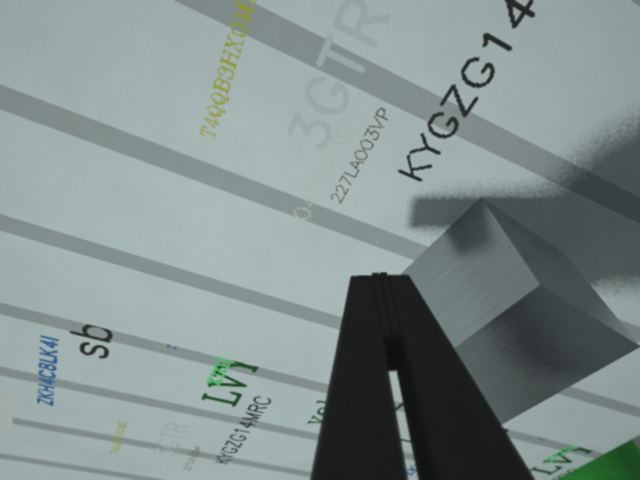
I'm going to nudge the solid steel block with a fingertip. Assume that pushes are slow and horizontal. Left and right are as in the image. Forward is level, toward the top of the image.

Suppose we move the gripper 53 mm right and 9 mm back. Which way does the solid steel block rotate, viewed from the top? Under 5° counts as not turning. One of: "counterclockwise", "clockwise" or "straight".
clockwise
